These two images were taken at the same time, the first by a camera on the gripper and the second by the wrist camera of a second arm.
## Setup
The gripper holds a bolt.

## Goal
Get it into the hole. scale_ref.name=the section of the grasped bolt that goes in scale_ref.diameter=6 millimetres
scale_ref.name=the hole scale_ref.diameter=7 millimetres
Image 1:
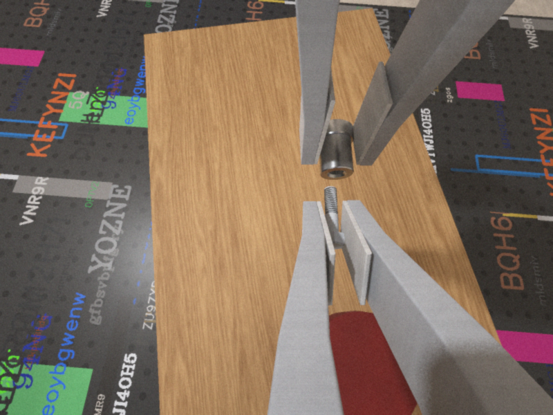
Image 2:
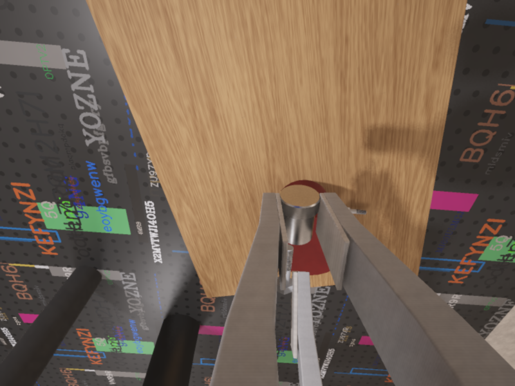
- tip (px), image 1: (330, 189)
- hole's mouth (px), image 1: (336, 174)
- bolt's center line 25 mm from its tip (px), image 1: (332, 239)
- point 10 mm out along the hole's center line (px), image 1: (338, 193)
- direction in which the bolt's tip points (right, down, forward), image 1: [0.04, -0.90, 0.43]
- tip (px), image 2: (288, 247)
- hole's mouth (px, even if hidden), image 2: (296, 234)
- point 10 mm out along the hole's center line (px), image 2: (295, 248)
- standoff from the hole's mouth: 8.1 mm
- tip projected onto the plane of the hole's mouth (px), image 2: (288, 235)
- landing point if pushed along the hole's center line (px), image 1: (329, 173)
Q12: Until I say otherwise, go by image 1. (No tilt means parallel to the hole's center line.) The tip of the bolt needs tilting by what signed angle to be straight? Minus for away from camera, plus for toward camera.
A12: +10°
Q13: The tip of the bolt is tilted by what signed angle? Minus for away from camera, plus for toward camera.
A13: -10°
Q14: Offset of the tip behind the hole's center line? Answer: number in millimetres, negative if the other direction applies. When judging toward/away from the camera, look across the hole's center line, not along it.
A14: -2.0
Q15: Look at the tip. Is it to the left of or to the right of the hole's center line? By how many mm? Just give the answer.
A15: left, 3.5 mm
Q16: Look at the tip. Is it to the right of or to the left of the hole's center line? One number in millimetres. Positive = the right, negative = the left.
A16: -3.5
